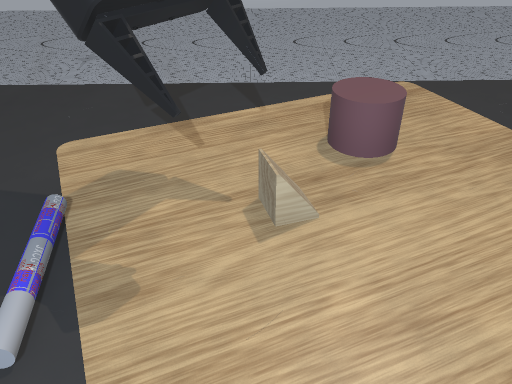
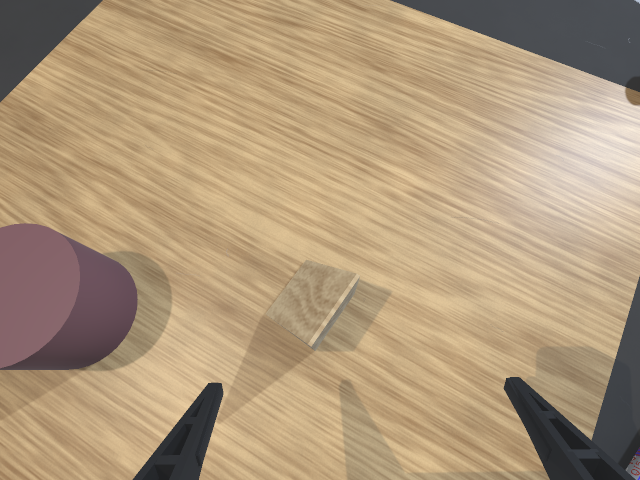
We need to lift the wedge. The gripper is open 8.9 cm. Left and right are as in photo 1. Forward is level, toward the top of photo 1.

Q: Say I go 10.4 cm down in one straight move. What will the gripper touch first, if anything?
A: The table
